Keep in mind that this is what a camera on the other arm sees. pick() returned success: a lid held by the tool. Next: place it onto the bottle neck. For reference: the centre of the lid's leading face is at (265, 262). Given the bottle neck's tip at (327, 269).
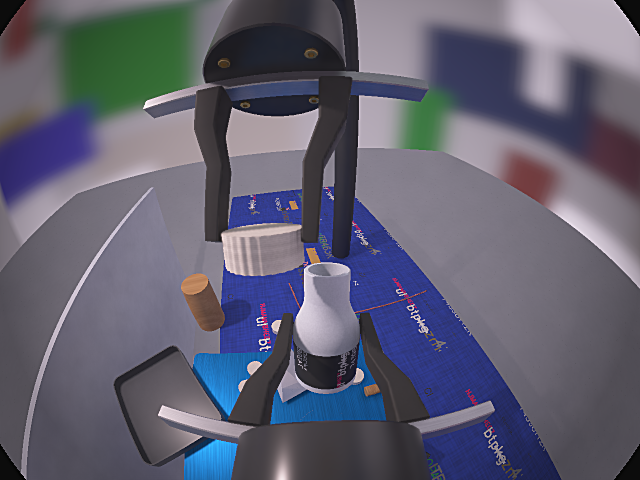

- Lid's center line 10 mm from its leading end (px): (262, 235)
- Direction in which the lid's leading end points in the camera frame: [0.04, 0.98, 0.21]
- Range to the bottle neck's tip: 11.5 cm
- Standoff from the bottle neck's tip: 12.3 mm
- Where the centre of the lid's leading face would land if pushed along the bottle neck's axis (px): (267, 293)
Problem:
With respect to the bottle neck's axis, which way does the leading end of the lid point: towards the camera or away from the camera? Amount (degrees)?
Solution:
0°
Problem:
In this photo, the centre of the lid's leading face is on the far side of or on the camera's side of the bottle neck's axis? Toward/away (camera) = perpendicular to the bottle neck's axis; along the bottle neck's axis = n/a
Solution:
Camera's side
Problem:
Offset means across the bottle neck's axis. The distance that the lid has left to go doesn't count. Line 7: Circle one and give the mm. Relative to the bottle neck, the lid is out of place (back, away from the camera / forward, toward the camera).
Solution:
Forward, toward the camera, 26.1 mm
